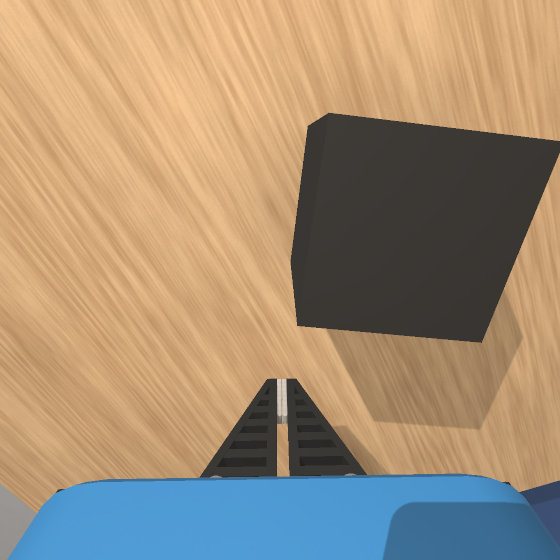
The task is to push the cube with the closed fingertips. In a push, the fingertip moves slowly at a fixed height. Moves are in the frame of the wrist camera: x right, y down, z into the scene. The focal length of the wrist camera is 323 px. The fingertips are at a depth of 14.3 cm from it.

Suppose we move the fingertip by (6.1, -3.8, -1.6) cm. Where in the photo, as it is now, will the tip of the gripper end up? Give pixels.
(436, 298)

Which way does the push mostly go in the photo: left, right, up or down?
right

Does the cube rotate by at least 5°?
Yes

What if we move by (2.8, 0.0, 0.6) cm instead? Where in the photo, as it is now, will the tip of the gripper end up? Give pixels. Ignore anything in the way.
(343, 378)

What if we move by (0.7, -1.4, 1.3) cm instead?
(295, 344)

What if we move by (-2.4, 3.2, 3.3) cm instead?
(237, 422)
